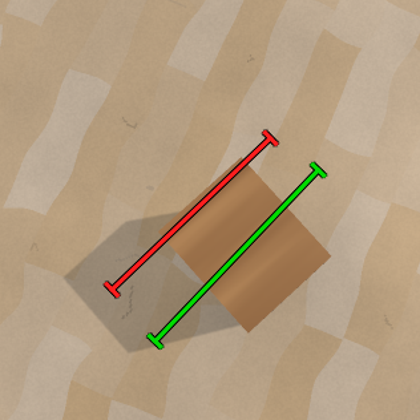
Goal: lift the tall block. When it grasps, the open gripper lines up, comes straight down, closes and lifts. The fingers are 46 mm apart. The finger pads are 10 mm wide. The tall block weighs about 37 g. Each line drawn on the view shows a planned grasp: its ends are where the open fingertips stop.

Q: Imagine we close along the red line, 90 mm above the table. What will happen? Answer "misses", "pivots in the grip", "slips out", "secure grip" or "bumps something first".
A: secure grip
